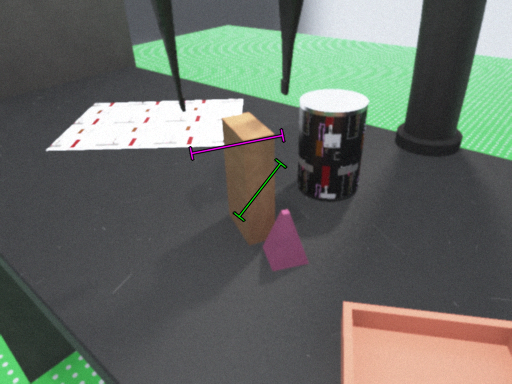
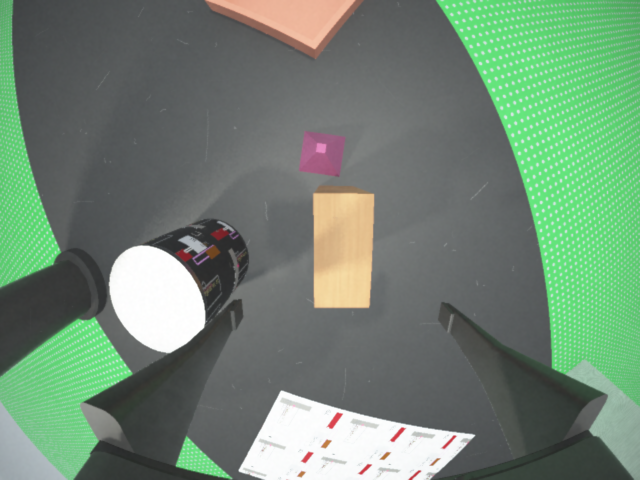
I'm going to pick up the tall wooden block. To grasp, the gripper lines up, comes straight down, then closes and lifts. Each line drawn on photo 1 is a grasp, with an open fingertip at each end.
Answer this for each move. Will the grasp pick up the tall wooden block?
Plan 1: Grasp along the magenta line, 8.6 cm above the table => Yes.
